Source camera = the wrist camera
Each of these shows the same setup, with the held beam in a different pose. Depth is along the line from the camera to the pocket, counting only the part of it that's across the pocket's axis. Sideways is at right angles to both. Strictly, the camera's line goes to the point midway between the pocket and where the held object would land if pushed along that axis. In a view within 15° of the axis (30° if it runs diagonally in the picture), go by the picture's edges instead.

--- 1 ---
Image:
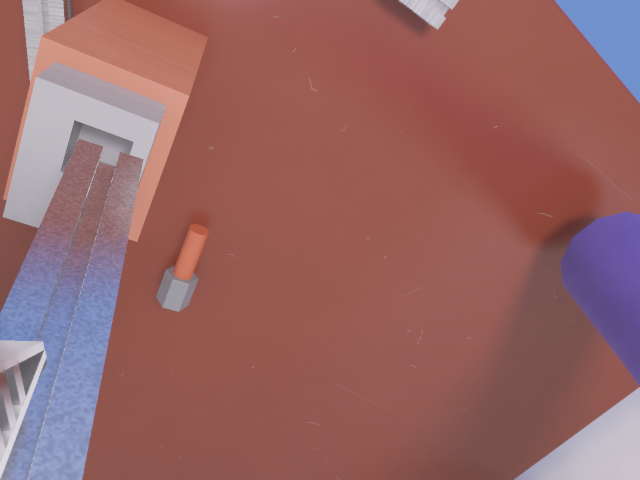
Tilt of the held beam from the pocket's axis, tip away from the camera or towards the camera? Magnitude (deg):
0°
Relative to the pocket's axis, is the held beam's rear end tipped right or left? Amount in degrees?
right, 5°
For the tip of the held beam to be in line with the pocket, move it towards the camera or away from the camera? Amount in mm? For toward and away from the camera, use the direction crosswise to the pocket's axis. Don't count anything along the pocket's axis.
away, 6 mm
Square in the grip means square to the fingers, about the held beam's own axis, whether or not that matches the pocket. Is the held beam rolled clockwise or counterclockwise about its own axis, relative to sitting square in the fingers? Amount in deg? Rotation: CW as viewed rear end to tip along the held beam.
clockwise, 20°
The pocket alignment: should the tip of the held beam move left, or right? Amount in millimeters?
left, 5 mm
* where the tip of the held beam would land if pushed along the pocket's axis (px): [117, 150]
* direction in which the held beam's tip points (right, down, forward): [-0.17, -0.52, 0.83]

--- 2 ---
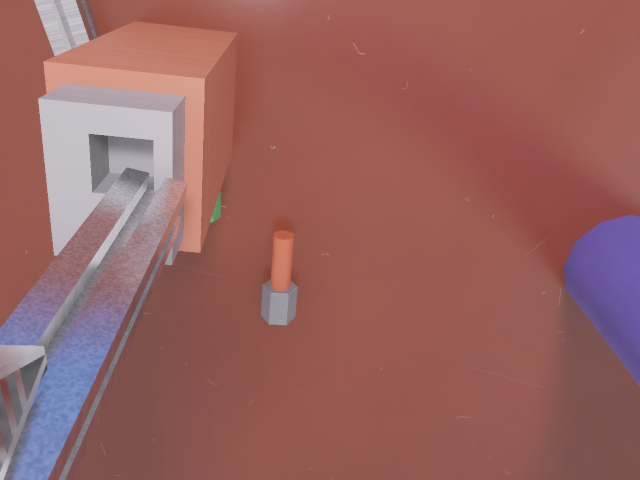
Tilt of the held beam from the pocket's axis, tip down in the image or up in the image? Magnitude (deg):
0°
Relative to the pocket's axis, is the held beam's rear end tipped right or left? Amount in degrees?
0°
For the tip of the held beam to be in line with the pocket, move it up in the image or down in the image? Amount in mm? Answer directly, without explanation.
up, 11 mm
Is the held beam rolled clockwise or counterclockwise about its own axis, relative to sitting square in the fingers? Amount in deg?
clockwise, 13°
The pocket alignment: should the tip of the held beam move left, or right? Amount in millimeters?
left, 10 mm
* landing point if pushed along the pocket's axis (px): [155, 196]
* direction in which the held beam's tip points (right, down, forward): [-0.03, -0.45, 0.89]

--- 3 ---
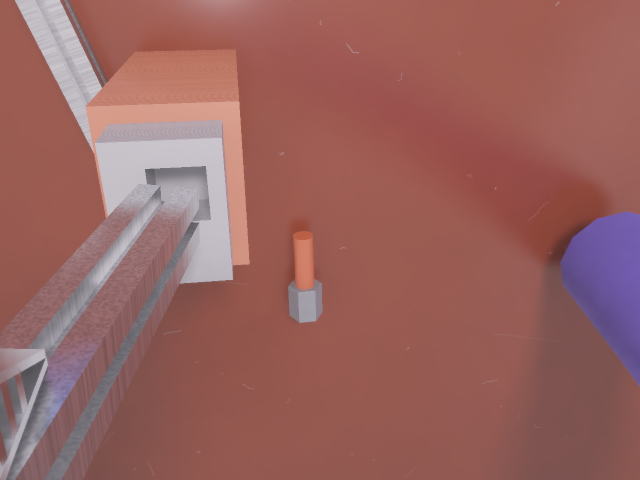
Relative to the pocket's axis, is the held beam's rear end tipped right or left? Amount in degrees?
left, 9°
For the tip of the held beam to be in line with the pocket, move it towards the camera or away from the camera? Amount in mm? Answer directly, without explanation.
towards, 3 mm
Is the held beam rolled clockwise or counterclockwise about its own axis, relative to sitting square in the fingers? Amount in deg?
0°
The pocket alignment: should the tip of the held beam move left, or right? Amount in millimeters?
right, 2 mm
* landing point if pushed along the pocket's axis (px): [172, 201]
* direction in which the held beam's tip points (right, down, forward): [0.02, -0.41, 0.91]

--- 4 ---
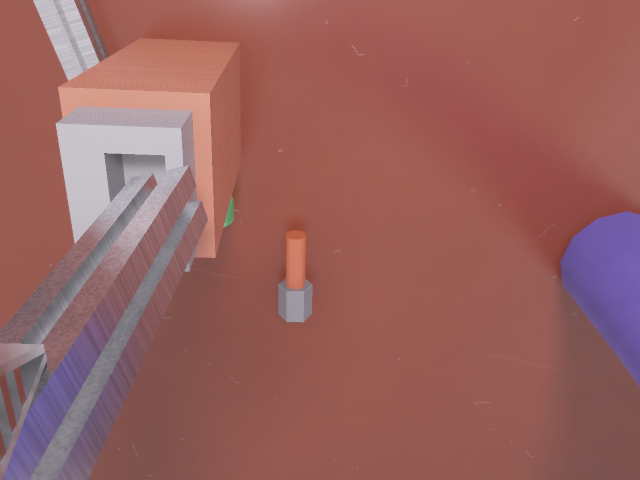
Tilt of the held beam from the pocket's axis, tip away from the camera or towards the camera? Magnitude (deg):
towards, 3°
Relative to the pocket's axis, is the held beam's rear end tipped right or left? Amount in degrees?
left, 3°
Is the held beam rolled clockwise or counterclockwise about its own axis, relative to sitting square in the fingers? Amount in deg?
counterclockwise, 16°
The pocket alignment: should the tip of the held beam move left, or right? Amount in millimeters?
left, 12 mm
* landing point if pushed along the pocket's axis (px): [178, 183]
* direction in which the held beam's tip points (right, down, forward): [0.03, -0.46, 0.89]

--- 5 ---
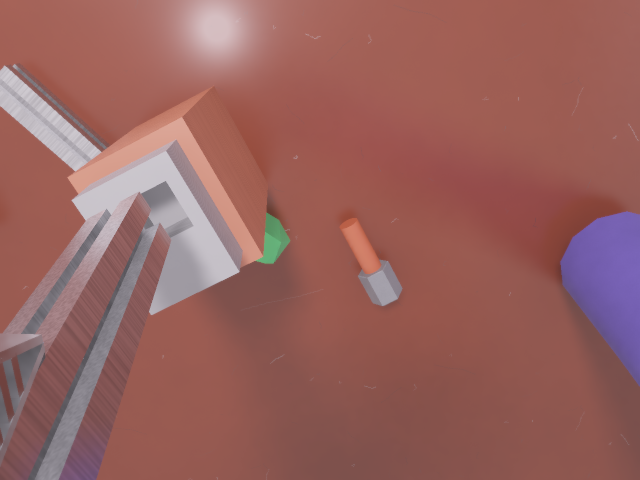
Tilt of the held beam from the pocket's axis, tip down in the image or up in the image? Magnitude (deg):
up, 1°
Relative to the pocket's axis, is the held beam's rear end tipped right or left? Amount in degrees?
right, 3°
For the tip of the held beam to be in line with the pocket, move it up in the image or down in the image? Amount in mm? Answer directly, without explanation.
down, 5 mm
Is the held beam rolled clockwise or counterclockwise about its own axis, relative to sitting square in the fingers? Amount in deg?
counterclockwise, 29°
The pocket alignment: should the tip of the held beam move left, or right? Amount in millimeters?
right, 3 mm
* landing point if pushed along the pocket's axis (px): [148, 204]
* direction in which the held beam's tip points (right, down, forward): [-0.12, -0.37, 0.92]

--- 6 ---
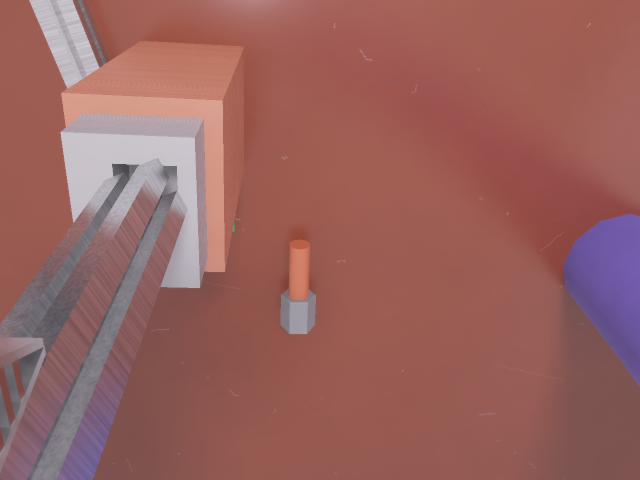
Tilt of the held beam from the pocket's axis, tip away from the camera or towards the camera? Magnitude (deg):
towards, 1°
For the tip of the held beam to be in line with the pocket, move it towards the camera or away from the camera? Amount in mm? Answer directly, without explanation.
0 mm
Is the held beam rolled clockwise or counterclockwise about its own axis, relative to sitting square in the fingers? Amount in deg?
counterclockwise, 26°
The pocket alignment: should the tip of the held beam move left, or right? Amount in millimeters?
0 mm
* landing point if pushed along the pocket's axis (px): [147, 194]
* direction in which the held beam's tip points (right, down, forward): [-0.05, -0.47, 0.88]

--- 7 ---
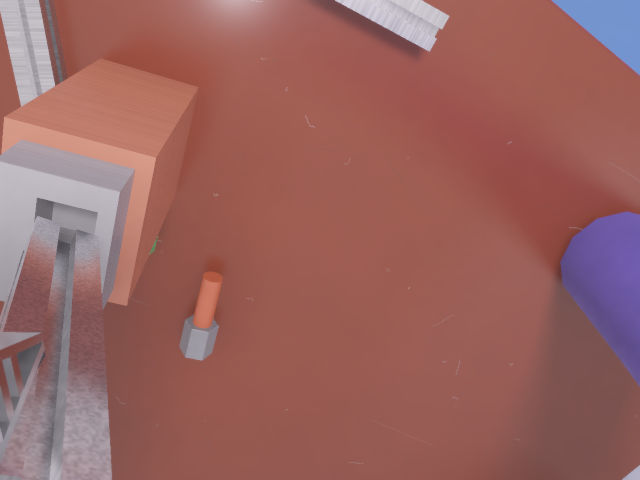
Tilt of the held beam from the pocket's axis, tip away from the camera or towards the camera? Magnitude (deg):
away, 18°
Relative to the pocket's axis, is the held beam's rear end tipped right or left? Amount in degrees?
right, 8°
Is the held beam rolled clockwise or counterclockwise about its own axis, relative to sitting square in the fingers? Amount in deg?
clockwise, 27°
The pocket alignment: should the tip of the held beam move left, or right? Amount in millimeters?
left, 3 mm
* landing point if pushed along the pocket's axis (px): [72, 233]
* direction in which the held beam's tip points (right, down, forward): [-0.35, -0.30, 0.89]

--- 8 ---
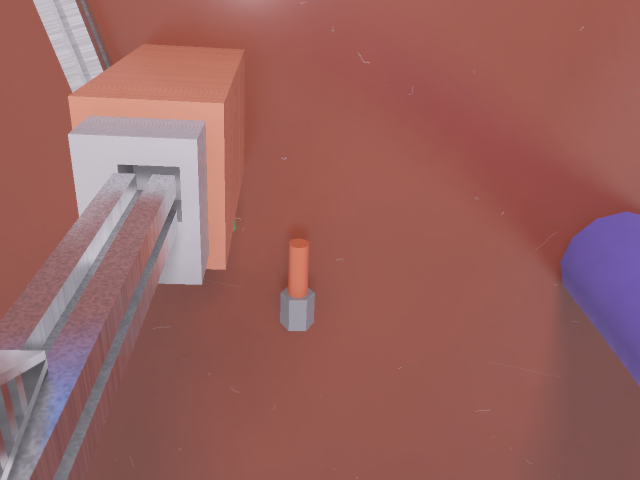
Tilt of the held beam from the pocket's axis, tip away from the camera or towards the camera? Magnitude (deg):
0°
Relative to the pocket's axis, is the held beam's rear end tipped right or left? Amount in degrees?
0°
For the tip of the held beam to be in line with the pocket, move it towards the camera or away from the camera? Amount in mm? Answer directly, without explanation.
0 mm
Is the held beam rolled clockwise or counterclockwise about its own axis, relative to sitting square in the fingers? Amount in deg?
0°
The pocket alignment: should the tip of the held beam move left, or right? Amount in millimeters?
0 mm
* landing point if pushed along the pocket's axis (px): [150, 194]
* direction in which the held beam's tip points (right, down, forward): [-0.05, -0.45, 0.89]
